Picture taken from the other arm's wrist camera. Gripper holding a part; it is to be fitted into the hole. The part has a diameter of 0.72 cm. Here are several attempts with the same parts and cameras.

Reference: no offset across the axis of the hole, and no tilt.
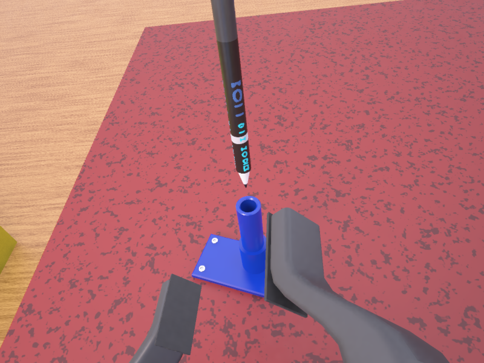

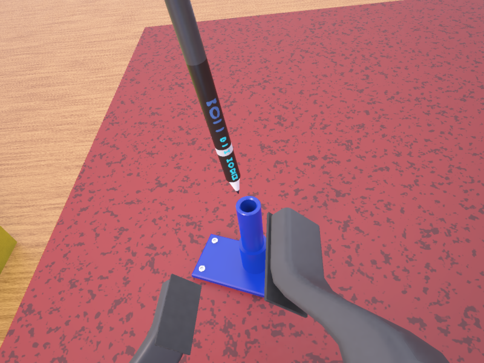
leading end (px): [238, 193]
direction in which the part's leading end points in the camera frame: [0.18, 0.62, 0.76]

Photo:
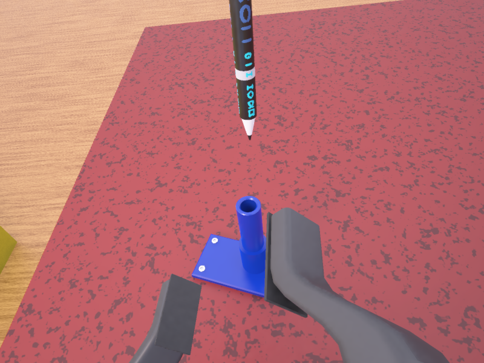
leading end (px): [249, 139]
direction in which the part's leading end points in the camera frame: [0.07, 0.68, 0.73]

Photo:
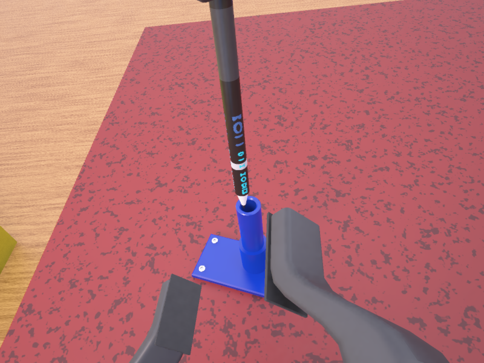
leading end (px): [244, 207]
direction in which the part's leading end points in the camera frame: [0.08, 0.68, 0.73]

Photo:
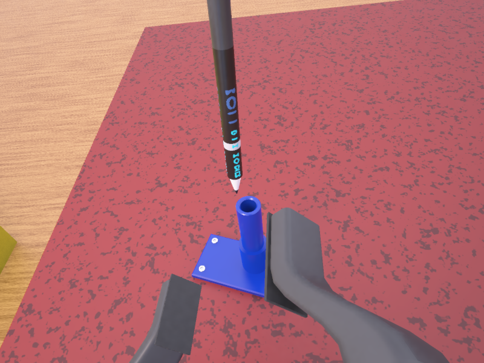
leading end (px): [236, 193]
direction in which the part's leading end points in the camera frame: [0.05, 0.69, 0.73]

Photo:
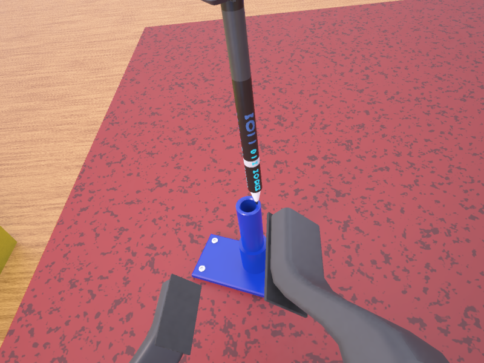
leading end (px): [257, 204]
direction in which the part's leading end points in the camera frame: [0.11, 0.67, 0.73]

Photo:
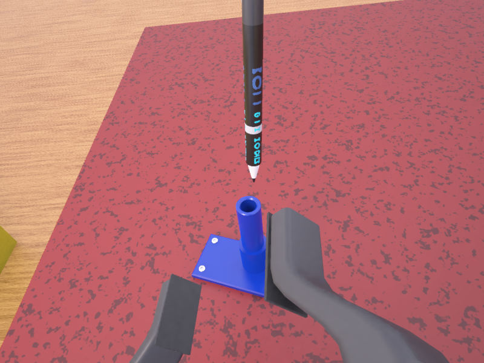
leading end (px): [253, 182]
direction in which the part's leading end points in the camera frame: [0.03, 0.72, 0.69]

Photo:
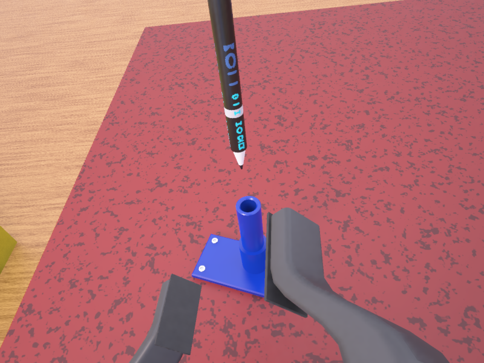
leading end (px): [241, 168]
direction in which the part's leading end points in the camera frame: [0.09, 0.68, 0.72]
